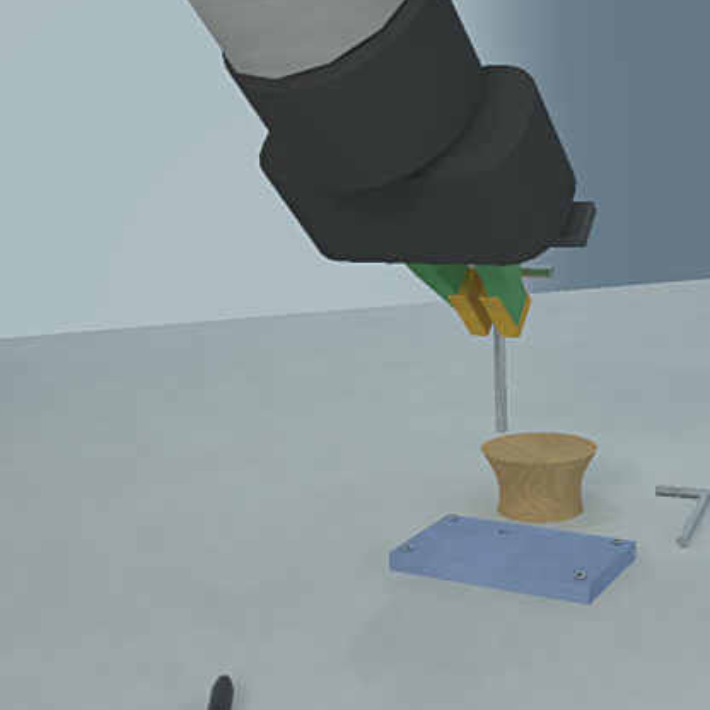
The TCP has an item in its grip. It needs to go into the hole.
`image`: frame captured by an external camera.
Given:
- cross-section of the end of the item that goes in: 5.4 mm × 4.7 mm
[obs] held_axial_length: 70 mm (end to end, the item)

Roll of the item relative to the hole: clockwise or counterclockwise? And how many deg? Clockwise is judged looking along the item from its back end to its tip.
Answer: Hard to tell from this view: somewhere between 53° clockwise and 7° counterclockwise. I'd look again from closer, or from another side.
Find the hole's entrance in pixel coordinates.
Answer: [504, 531]
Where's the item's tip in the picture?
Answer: [501, 431]
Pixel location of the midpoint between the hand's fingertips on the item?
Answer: [501, 317]
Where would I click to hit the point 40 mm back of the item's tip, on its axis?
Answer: [499, 336]
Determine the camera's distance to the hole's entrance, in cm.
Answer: 52.4 cm
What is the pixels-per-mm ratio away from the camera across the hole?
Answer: 0.8
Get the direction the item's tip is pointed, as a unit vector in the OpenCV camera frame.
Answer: [0.05, 0.98, 0.19]
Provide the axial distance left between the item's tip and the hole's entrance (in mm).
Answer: 43.6 mm
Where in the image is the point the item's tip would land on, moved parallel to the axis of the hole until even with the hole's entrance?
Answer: [504, 531]
